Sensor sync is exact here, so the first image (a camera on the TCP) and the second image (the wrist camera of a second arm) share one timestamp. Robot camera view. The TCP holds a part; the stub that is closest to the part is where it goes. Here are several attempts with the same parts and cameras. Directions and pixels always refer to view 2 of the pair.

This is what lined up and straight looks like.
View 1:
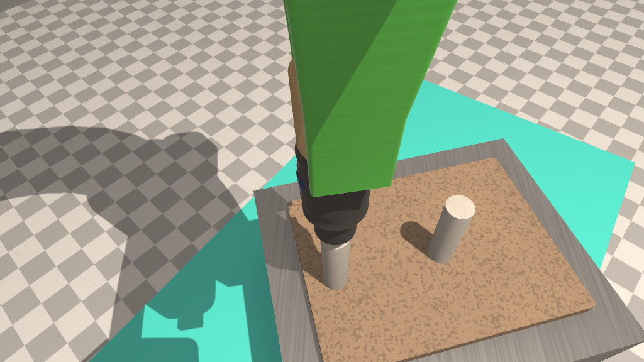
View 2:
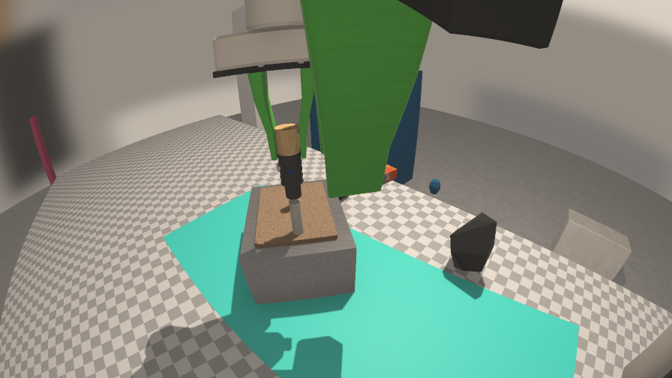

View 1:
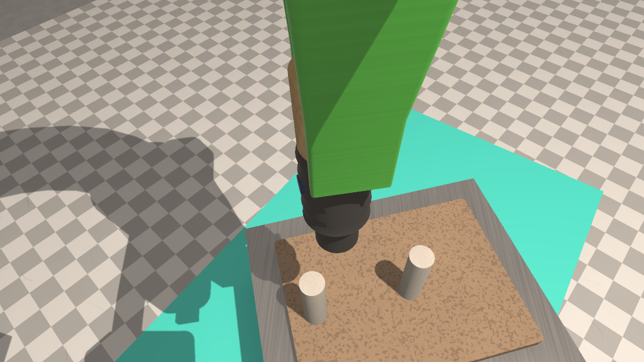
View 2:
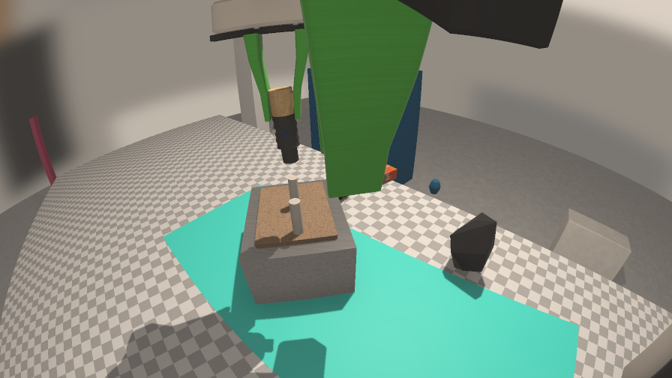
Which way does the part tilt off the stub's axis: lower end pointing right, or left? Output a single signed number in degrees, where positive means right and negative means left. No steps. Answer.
+3
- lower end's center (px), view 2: (291, 160)
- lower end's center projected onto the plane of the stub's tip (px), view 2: (294, 195)
